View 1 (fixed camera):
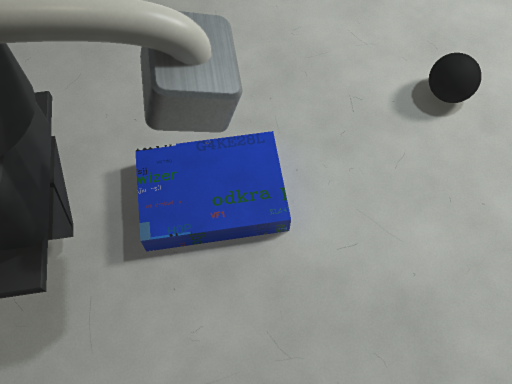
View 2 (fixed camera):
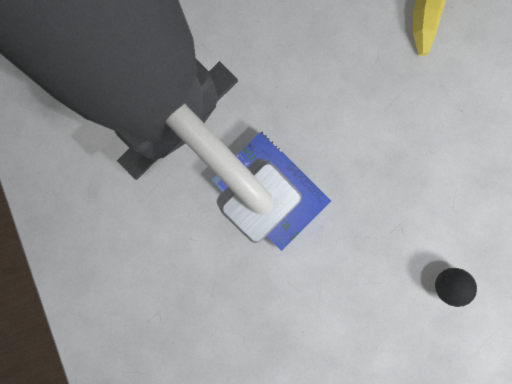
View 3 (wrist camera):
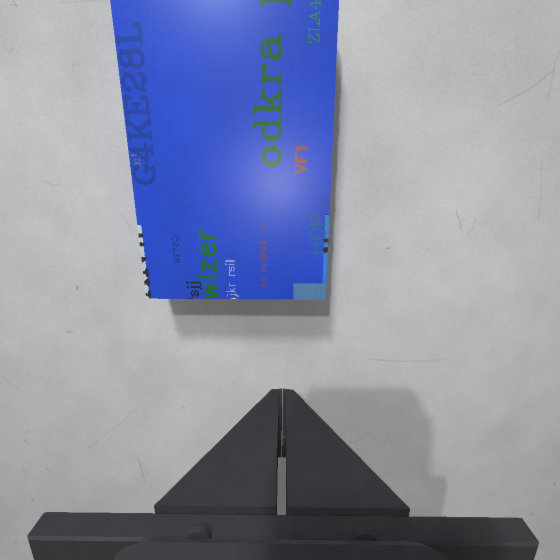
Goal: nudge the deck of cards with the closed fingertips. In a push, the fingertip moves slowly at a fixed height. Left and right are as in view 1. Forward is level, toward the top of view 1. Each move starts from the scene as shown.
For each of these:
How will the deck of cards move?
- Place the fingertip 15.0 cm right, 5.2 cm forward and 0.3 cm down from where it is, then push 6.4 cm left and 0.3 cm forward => It slides, and turns counterclockwise by about 25° (seen from above).
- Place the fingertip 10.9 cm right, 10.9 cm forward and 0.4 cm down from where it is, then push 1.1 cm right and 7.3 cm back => It slides, and turns clockwise by about 30° (seen from above).
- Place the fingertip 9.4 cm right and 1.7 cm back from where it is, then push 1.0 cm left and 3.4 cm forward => It slides along with almost no turn.
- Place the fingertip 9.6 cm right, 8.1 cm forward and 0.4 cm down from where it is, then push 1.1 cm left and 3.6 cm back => It slides along with almost no turn.
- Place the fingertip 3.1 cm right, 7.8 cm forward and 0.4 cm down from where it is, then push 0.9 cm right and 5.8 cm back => It slides, and turns counterclockwise by about 35° (seen from above).
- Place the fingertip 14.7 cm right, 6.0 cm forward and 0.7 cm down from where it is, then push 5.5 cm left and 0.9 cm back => It slides, and turns counterclockwise by about 15° (seen from above).
